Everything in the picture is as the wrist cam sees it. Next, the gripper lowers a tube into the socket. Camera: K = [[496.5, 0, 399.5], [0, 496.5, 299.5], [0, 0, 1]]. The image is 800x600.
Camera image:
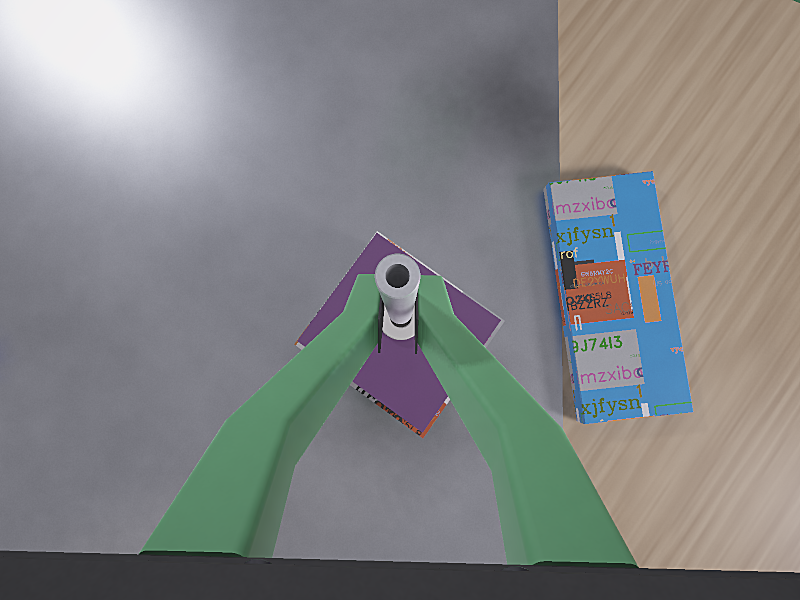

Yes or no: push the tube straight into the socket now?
Yes. It's lined up and straight, so slide it straight in.
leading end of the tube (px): [400, 311]
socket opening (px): [400, 316]
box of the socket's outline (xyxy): [389, 305, 411, 327]
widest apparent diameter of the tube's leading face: 24 px
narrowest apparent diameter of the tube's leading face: 24 px
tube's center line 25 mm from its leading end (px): [399, 306]
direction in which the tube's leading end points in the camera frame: [0.01, 0.10, 0.99]
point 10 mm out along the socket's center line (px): [400, 314]
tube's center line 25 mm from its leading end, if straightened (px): [399, 306]
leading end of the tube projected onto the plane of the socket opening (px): [400, 316]
